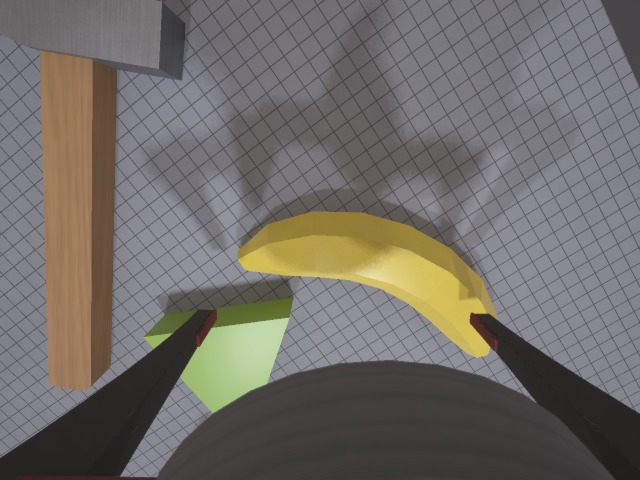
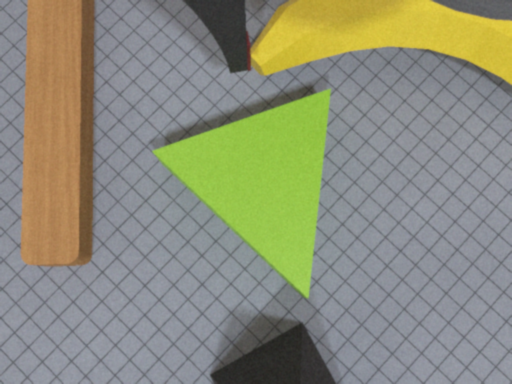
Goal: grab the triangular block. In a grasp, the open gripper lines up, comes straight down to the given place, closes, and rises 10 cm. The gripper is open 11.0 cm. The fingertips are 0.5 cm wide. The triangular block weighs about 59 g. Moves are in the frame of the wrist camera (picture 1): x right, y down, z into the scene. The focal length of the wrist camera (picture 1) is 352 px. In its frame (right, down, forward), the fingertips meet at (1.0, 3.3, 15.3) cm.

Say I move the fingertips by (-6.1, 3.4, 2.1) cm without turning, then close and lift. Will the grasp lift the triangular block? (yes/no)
no

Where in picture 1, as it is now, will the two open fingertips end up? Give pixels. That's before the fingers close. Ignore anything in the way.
(105, 373) and (327, 376)

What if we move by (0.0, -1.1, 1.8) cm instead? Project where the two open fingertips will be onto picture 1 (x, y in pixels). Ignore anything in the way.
(227, 283) and (454, 286)

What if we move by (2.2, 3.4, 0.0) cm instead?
(267, 391) and (520, 394)

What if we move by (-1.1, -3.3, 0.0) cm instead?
(191, 239) and (443, 242)
